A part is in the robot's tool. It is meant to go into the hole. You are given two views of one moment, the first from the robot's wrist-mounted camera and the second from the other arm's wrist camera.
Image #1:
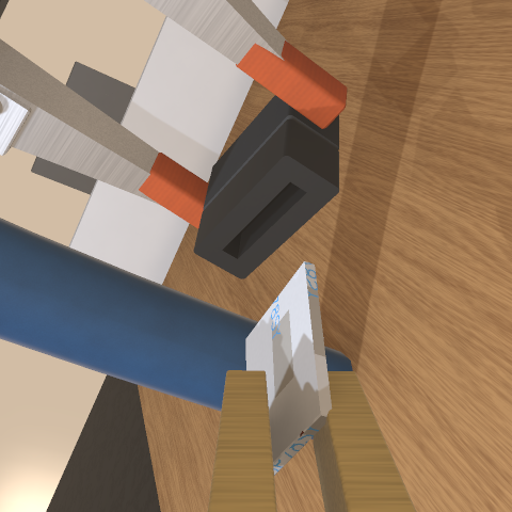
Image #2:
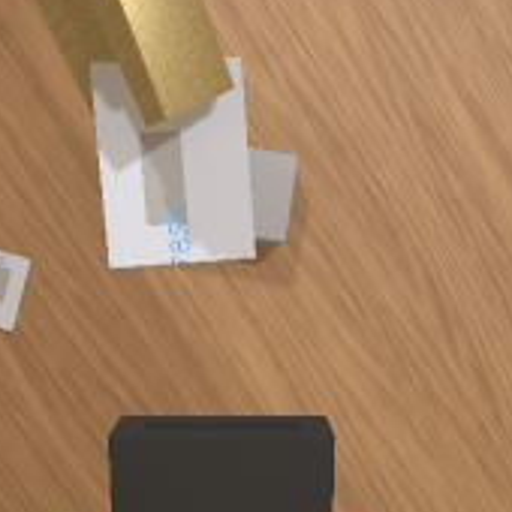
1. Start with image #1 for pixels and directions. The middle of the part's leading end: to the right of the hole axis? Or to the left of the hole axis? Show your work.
Leading end at x=278, y=302, hole at x=262, y=222
Gap along the axis ≈ 27.2 mm
Pushed straight in, it lands at x=286, y=210
Its miss has a component of 22.4 px right
Scale that way ≈ 4.49 px/mm
Offset = 22.4 / 4.49 = 5.0 mm
So: right

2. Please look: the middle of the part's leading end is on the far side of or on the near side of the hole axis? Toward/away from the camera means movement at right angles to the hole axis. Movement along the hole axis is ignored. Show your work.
Image #1: leading end at x=278, y=302, hole at x=262, y=222
Image #2: leading end at x=183, y=263, hole at x=222, y=426
Let g be the gap along the axis, d the offset away from image #1's camera, and s the offset to the right in image #1
s ≈ 5.0 mm
In image #1 it looks 14.8 mm out along the axis: 0.67 g + 0.74 d - 0.02 s = 14.8
In image #2 it looks 26.8 mm out along the axis: 0.97 g + 0.13 d + 0.22 s = 26.8
Solving: g = 27.1 mm, d = -4.4 mm
So: near side

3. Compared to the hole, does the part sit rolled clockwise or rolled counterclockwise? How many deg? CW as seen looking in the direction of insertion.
9 degrees counterclockwise

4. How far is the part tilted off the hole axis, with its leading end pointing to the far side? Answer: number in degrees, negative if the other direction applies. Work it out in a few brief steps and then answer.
Leading end at x=278, y=302
30 mm back along its center line: x=286, y=444
If it were straight, that would be at x=266, y=445
The difference has a component of 2.5 px to the near side
At about 3.35 px/mm, that's 2.5 / 3.35 = 0.7 mm
Its rear end leans asin(0.7 / 30) = 1° that way, so its leading end points to the far side
So: +1

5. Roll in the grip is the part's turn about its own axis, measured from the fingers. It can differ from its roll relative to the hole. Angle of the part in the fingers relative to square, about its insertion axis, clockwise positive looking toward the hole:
+25°

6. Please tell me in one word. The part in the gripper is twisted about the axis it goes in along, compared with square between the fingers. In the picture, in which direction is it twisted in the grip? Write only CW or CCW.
CW

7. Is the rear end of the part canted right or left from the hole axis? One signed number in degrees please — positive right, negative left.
+6

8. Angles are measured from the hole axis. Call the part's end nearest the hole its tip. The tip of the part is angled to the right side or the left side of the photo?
It is angled to the left side.

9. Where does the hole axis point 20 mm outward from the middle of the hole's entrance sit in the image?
x=254, y=287

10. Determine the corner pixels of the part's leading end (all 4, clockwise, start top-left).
x=304, y=260, x=314, y=263, x=255, y=341, x=245, y=338

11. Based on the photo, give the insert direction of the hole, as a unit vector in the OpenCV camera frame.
[0.10, -0.66, 0.74]

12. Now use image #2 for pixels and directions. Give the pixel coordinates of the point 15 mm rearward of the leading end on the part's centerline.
x=175, y=170

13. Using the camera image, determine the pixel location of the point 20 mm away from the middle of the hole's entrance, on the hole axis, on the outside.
x=222, y=308

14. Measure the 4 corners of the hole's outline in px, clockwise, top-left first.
x=146, y=422, x=299, y=422, x=301, y=429, x=143, y=429

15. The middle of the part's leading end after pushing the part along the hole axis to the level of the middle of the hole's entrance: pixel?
x=185, y=423
